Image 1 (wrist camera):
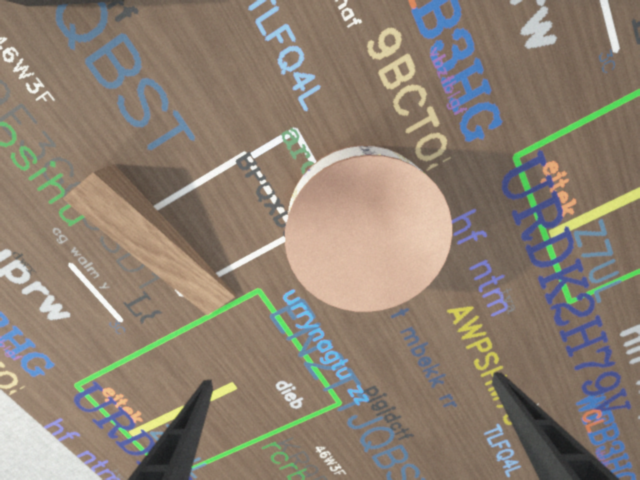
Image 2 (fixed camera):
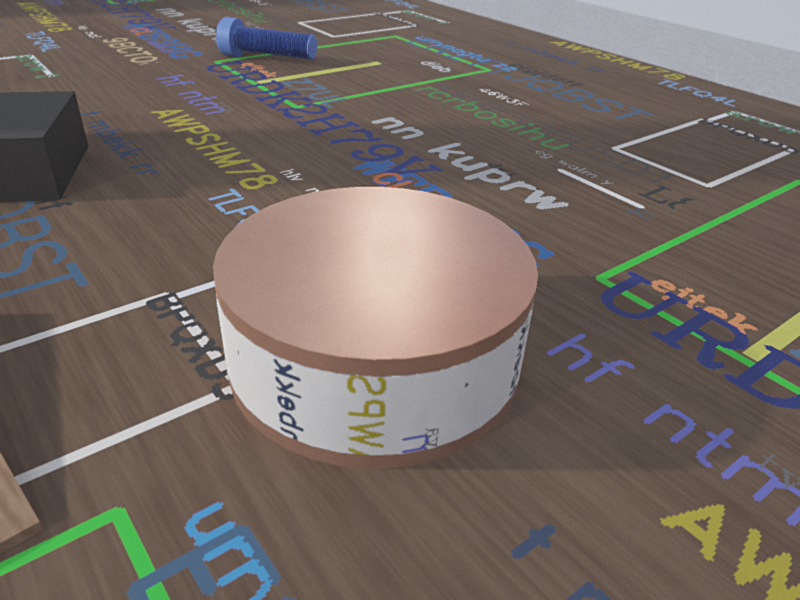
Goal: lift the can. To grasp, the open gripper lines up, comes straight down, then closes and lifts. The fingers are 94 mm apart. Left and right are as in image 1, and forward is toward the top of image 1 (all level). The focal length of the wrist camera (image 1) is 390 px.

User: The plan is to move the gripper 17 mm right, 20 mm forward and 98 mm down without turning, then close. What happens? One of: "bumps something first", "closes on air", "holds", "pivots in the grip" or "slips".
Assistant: holds
